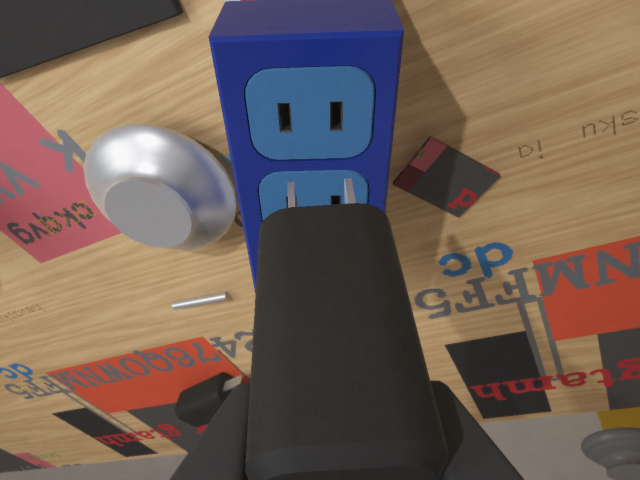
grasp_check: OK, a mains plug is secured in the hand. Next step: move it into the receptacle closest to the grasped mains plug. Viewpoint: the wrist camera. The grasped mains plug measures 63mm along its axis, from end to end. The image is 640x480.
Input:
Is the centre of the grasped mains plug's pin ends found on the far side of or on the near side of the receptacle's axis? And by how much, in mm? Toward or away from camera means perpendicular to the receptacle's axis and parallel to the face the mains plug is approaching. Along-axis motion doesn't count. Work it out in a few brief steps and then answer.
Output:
Tip at (319, 190), receptacle at (310, 117)
Gap along the axis ≈ 19.4 mm
Pushed straight in, it lands at (319, 145)
Its miss has a component of 27.7 px to the far side
Scale that way ≈ 3.53 px/mm
Offset = 27.7 / 3.53 = 7.8 mm
Final answer: Far side, 7.8 mm
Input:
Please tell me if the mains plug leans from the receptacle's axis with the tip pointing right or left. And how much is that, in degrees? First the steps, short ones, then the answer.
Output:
Tip at (319, 190)
50 mm back along its center line: (339, 396)
If it were straight, that would be at (323, 396)
The difference has a component of 16.1 px right
At about 6.79 px/mm, that's 16.1 / 6.79 = 2.4 mm
Its back end leans asin(2.4 / 50) = 3° that way, so its tip points left
Final answer: Left, 3°
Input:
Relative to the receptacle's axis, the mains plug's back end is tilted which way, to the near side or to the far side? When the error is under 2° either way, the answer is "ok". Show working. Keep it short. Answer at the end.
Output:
Tip at (319, 190)
50 mm back along its center line: (339, 396)
If it were straight, that would be at (323, 396)
The difference has a component of 1.3 px to the far side
At about 3.34 px/mm, that's 1.3 / 3.34 = 0.4 mm
Its back end leans asin(0.4 / 50) = 0° that way
Final answer: ok
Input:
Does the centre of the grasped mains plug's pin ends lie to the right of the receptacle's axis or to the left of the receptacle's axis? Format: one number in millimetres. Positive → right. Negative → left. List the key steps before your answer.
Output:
Tip at (319, 190), receptacle at (310, 117)
Gap along the axis ≈ 19.4 mm
Pushed straight in, it lands at (319, 145)
Its miss has a component of 8.5 px right
Scale that way ≈ 3.95 px/mm
Offset = 8.5 / 3.95 = 2.2 mm
Final answer: +2.2
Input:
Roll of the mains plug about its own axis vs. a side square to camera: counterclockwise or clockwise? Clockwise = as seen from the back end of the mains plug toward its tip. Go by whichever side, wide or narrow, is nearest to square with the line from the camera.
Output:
Clockwise
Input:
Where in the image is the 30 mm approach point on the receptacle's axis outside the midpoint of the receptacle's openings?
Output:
(309, 191)
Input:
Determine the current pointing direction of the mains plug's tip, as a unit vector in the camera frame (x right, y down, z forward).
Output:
[-0.04, -0.69, 0.72]
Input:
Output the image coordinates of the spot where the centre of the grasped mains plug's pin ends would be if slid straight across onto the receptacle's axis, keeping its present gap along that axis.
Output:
(310, 161)
